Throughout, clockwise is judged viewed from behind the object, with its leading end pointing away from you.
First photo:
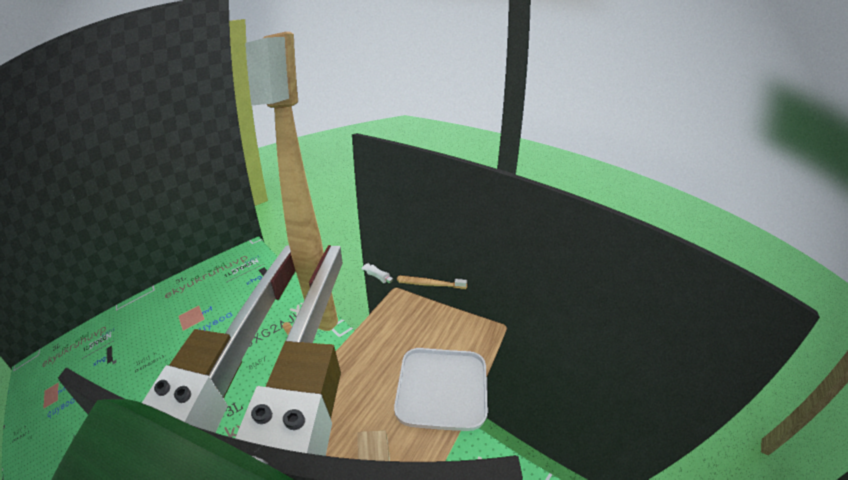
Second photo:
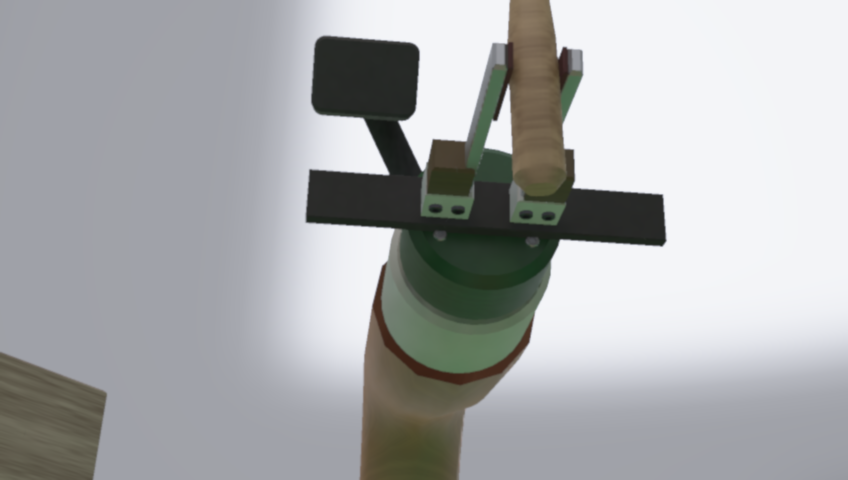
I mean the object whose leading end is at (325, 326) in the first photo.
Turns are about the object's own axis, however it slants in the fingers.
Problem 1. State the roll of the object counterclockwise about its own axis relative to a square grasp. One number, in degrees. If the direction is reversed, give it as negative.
-13
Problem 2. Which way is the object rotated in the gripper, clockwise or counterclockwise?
clockwise
